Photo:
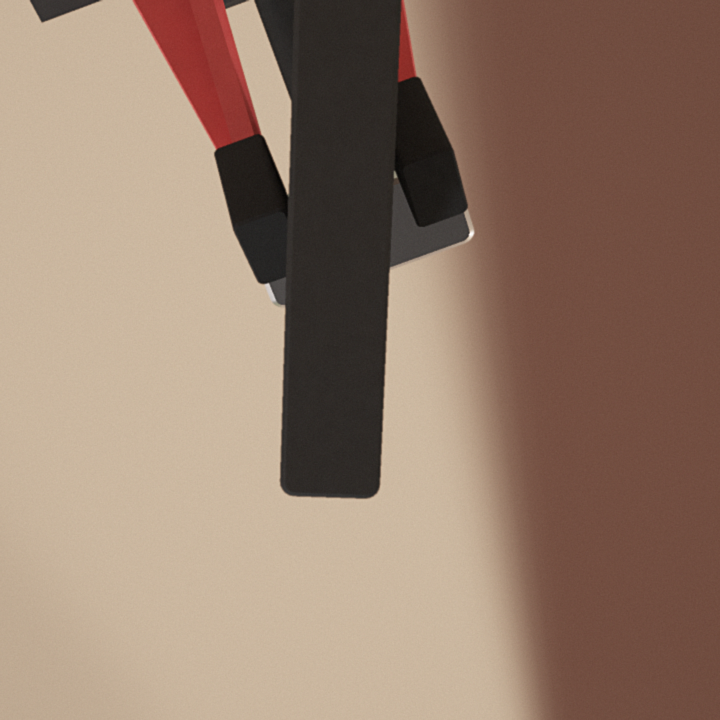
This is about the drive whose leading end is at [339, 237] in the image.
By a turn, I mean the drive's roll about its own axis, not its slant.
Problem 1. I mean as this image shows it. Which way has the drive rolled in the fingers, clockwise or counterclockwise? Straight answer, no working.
Clockwise
